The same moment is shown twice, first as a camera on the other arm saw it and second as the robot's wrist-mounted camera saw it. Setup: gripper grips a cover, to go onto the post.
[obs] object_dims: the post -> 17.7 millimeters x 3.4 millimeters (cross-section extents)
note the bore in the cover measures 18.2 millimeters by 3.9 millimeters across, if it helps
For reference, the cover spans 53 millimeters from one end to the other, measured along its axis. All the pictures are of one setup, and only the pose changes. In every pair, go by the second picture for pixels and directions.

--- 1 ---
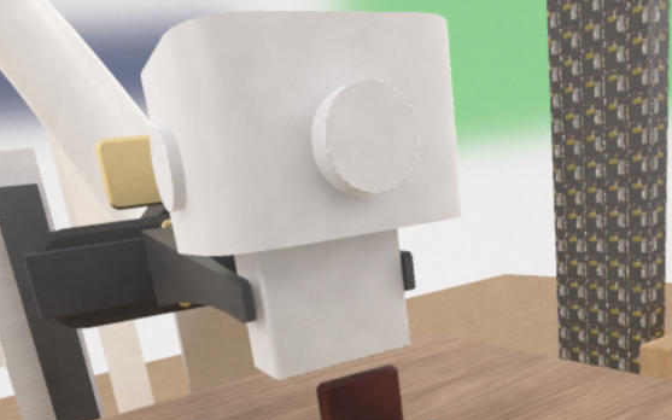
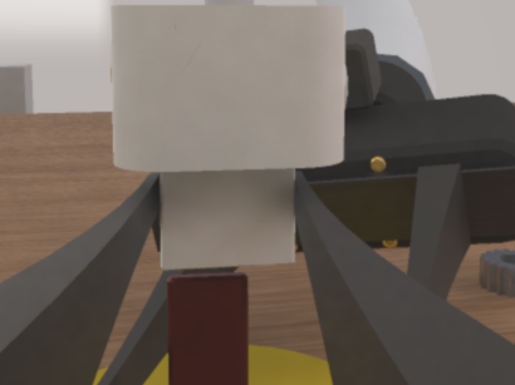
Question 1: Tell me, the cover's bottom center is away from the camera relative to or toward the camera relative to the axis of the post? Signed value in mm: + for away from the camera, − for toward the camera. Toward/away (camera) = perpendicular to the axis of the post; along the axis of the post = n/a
-1

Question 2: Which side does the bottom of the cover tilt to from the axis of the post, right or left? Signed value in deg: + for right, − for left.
0.0

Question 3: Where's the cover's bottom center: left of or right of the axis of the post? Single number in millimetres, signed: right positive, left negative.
4

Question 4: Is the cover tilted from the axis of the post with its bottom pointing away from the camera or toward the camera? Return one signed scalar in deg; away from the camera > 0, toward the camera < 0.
0.0

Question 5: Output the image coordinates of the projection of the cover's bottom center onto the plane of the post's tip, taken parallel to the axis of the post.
(226, 276)

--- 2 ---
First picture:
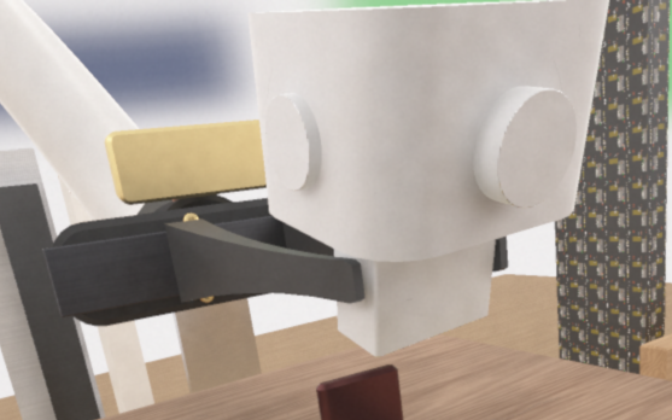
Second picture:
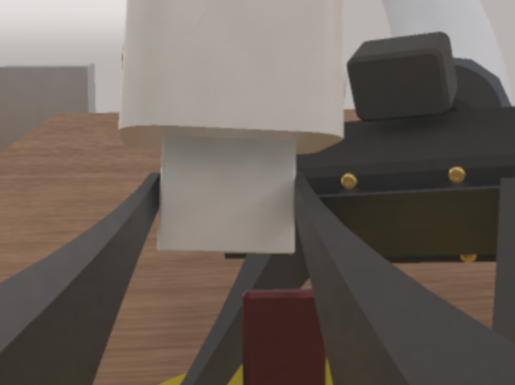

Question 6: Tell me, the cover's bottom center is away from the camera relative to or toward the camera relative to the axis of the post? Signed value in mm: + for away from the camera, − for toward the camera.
2

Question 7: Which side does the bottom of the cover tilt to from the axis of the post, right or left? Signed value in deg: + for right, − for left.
-1.6

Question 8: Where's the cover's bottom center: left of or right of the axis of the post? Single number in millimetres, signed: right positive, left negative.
-13

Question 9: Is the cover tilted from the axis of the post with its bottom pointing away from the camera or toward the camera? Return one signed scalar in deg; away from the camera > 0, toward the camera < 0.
-16.6

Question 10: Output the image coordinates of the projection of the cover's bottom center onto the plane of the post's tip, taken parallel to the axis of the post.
(224, 287)

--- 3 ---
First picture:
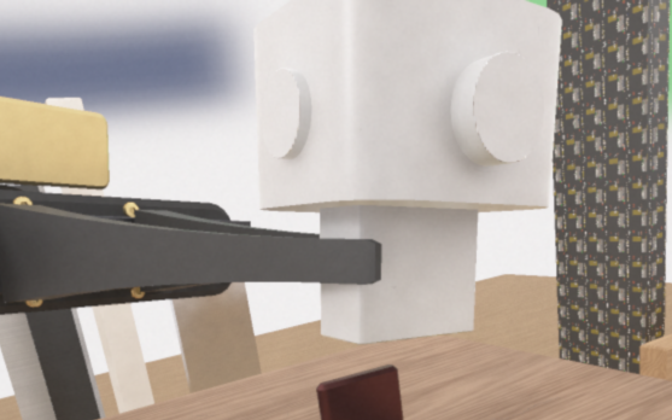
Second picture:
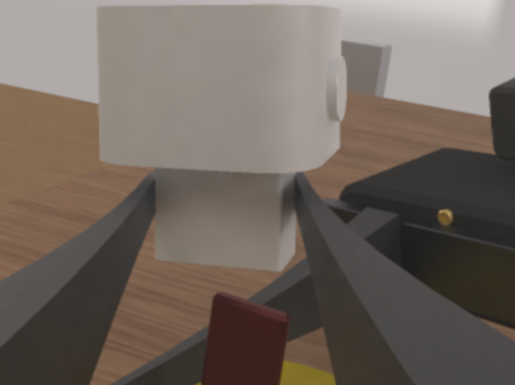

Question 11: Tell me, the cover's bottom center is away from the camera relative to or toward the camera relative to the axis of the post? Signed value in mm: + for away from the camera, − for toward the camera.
6

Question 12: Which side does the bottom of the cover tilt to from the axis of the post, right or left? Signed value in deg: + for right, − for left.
8.0

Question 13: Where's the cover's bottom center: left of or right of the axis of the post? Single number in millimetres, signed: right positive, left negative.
-7

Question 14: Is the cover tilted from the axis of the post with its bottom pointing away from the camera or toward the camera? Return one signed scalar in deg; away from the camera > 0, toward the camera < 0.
-3.0

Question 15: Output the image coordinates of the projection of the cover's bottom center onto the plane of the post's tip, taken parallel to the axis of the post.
(222, 286)
